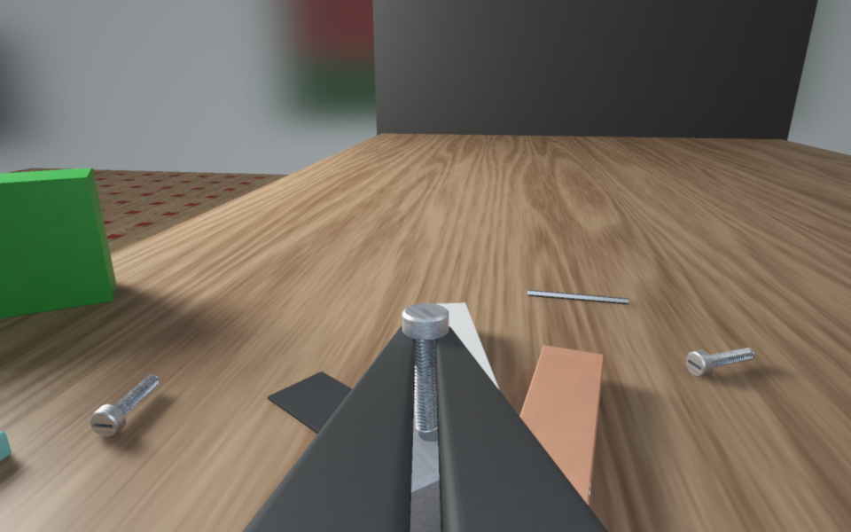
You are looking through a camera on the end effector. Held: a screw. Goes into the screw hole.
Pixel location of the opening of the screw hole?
(431, 433)

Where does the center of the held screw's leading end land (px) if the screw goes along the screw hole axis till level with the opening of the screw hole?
(426, 434)

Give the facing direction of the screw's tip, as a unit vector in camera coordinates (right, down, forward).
[0.01, 0.96, 0.29]

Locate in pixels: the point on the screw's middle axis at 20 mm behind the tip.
(426, 356)

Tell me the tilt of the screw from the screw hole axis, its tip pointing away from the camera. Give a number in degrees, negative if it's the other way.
-2.4

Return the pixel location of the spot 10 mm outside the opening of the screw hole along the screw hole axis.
(431, 400)

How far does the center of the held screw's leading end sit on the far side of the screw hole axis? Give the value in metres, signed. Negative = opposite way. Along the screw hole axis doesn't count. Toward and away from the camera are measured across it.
-0.0006

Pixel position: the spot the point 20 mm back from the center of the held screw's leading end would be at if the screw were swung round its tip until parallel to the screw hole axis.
(426, 358)

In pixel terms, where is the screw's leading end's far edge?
(426, 420)

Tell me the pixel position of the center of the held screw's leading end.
(426, 426)

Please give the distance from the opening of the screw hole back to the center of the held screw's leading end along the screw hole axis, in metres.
0.0027

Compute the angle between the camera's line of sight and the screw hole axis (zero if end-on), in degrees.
53.3
